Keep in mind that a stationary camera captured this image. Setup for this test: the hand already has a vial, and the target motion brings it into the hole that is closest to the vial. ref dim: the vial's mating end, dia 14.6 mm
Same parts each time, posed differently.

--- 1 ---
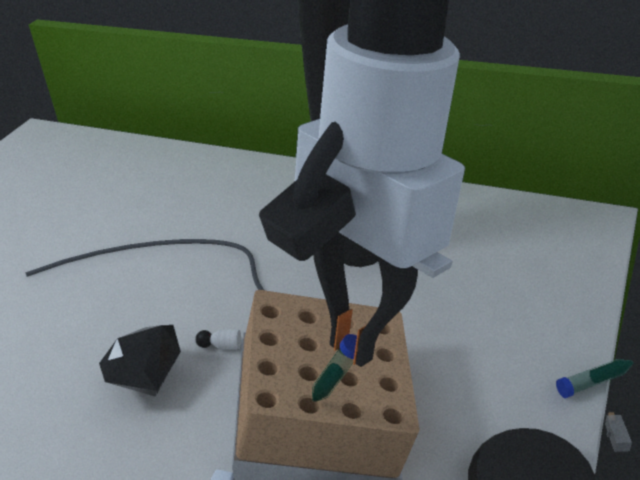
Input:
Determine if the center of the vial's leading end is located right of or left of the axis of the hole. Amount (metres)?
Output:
Right, 0.002 m
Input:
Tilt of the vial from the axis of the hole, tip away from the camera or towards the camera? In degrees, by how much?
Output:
Away, 3 degrees
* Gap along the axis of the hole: 0.003 m

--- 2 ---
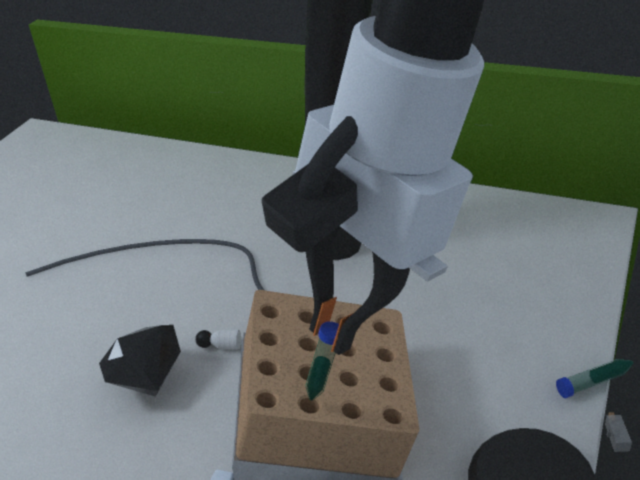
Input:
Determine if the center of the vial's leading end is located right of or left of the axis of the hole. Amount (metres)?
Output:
0.000 m
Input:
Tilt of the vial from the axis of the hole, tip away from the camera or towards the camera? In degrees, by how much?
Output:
0 degrees
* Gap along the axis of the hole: 0.006 m

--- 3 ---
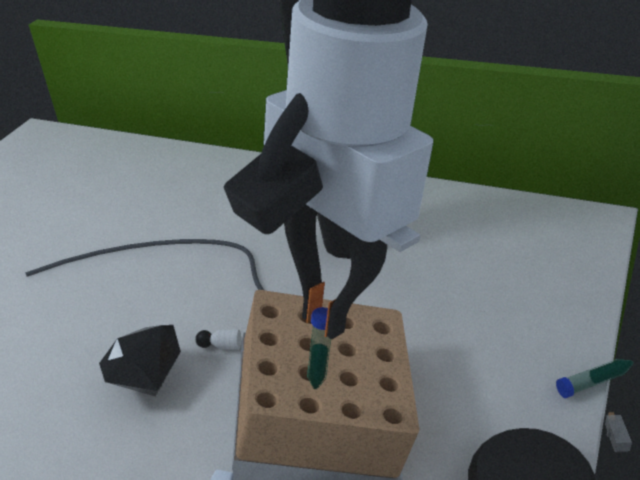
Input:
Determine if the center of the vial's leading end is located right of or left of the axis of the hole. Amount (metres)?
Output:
Right, 0.001 m
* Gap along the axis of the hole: 0.014 m

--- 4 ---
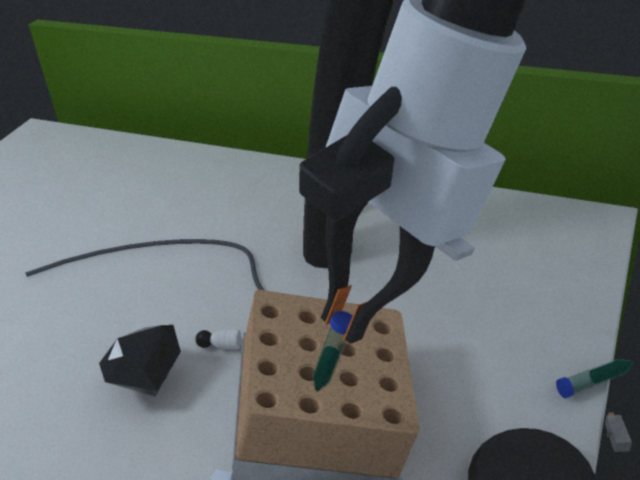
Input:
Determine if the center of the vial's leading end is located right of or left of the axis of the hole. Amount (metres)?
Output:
Right, 0.002 m
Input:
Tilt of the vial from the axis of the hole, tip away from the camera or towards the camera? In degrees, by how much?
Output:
Towards, 2 degrees
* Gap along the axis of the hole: 0.018 m

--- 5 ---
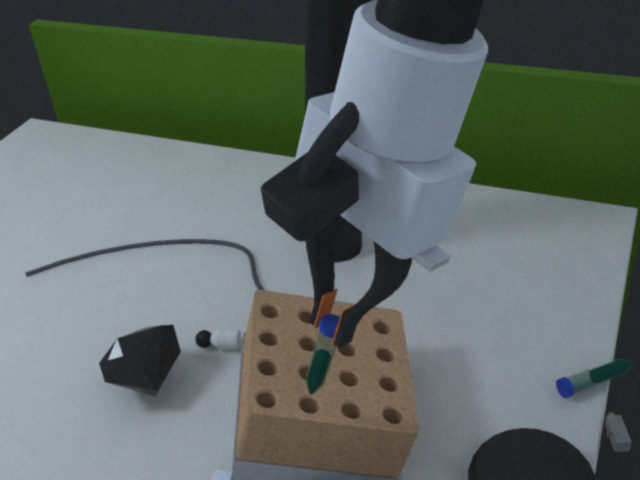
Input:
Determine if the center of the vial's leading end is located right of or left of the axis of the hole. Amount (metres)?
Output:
Left, 0.001 m
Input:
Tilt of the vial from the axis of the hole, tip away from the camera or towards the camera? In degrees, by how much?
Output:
0 degrees
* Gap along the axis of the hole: 0.016 m
